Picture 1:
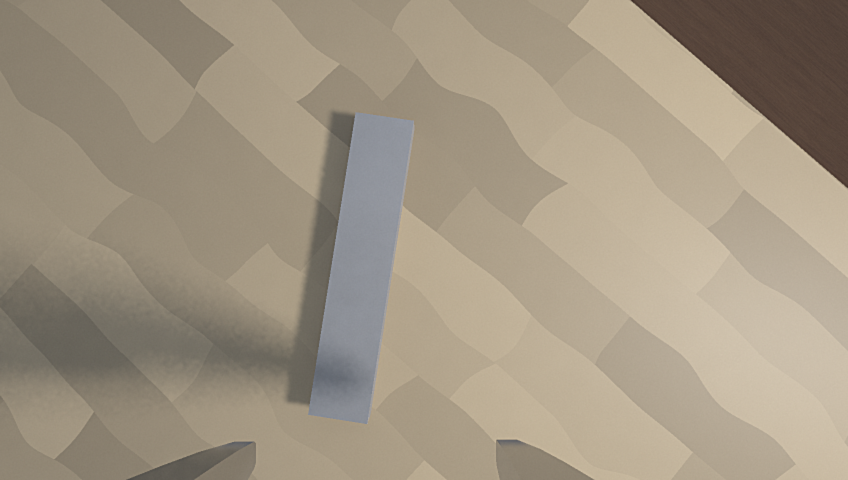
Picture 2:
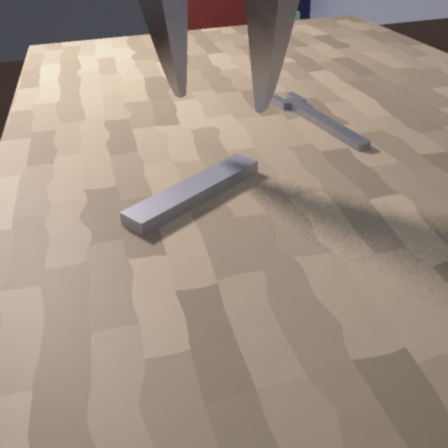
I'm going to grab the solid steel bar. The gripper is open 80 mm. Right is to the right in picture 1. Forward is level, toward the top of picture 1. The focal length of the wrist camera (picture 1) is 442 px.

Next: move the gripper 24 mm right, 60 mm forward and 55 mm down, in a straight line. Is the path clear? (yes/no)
no

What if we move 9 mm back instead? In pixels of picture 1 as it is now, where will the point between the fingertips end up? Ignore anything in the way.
(375, 479)

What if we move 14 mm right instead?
(417, 452)
